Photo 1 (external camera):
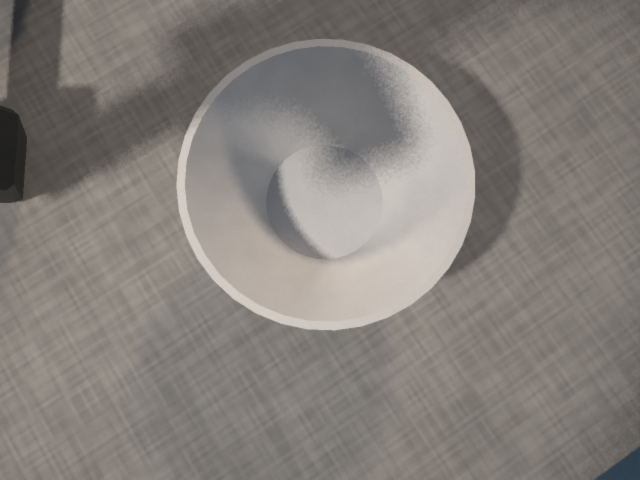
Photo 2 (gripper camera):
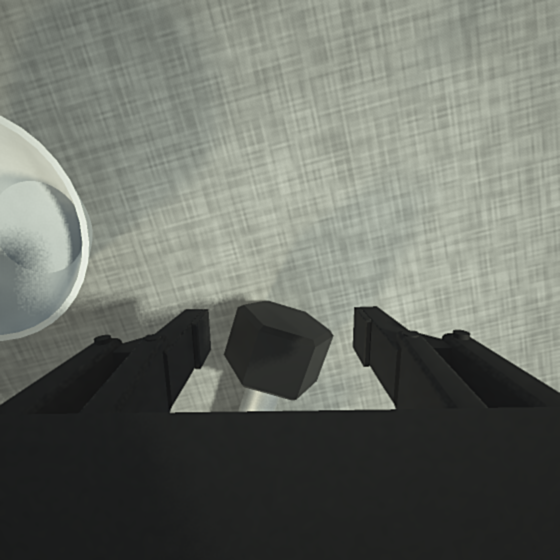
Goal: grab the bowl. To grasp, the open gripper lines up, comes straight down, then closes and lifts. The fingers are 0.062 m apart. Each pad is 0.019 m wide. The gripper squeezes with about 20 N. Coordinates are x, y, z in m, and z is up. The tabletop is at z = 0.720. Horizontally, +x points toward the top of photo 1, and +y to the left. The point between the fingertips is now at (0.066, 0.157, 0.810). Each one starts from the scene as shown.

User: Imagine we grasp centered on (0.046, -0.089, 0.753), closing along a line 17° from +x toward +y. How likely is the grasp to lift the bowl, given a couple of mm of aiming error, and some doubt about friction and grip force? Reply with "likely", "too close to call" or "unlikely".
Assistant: unlikely

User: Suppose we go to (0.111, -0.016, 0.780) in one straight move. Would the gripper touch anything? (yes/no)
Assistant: no

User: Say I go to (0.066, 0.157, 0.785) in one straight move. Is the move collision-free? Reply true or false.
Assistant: true
